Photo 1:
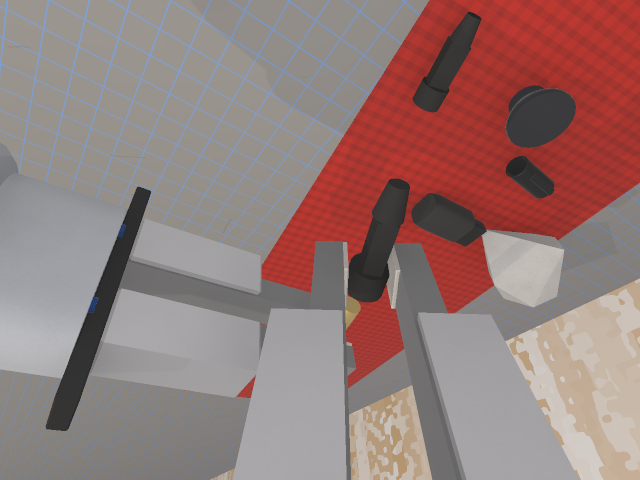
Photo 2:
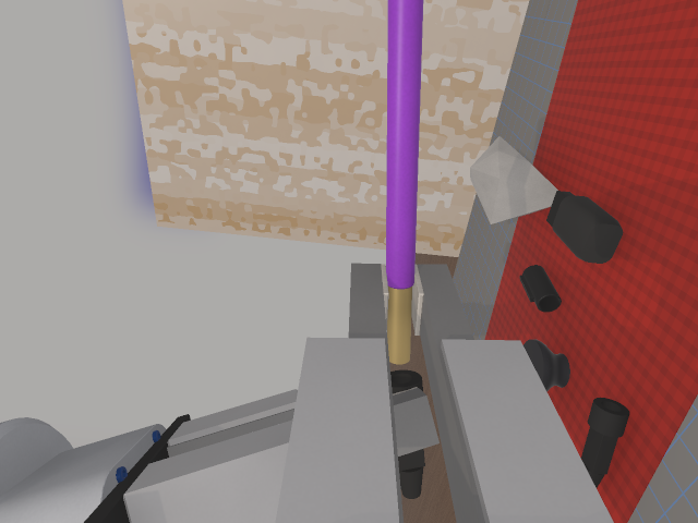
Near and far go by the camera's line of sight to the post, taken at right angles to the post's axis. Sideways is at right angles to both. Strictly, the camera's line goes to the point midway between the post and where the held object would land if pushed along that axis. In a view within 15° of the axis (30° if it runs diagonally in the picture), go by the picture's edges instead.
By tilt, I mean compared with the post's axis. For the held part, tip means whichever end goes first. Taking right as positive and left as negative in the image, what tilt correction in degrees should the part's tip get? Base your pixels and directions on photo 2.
6°
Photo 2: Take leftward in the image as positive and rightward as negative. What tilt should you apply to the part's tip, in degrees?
-6°
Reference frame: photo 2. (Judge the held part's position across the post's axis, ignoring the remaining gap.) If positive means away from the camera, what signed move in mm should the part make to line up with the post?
-1.0 mm
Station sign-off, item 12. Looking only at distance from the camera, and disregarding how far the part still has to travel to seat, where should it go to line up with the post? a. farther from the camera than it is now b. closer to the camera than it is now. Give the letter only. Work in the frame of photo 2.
b
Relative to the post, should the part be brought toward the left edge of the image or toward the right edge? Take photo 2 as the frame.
It should be brought toward the left edge.
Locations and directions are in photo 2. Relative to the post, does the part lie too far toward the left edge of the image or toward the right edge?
It lies too far toward the right edge.
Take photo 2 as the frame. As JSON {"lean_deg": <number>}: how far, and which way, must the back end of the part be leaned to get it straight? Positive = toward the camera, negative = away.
{"lean_deg": -10}
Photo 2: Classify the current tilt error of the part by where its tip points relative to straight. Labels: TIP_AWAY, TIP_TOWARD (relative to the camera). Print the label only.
TIP_AWAY
